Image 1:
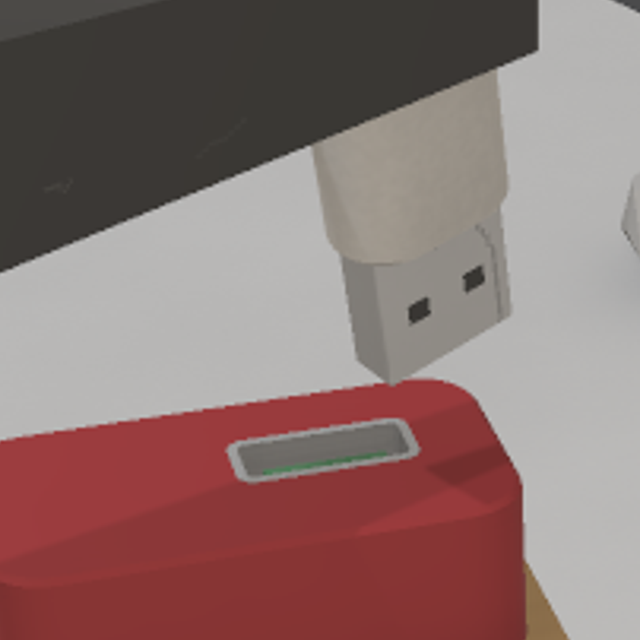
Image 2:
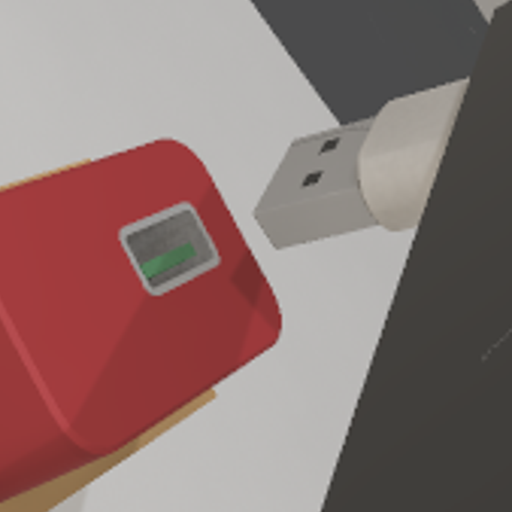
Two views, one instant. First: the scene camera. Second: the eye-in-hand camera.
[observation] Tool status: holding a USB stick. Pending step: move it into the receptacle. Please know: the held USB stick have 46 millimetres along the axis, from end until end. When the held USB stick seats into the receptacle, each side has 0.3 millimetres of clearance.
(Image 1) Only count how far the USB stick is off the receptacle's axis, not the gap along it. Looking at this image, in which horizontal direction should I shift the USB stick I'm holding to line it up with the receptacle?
To the left.
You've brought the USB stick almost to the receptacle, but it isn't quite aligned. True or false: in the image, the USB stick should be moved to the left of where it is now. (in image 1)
True
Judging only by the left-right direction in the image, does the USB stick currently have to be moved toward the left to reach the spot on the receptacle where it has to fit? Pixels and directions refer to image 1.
Yes
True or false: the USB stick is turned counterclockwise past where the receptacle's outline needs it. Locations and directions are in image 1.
True
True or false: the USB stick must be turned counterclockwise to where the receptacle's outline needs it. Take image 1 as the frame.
False
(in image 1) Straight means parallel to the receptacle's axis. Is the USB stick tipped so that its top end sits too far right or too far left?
left
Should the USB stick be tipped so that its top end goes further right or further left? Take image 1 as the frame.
right
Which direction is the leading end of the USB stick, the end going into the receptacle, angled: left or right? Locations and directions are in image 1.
right
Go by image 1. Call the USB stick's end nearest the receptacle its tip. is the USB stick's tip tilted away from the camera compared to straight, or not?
yes
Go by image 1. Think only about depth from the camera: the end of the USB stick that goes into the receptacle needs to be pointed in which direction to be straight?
Toward the camera
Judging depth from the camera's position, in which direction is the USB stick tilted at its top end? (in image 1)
Toward the camera's position
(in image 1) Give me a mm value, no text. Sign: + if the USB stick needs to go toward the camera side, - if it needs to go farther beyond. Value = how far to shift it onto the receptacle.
2
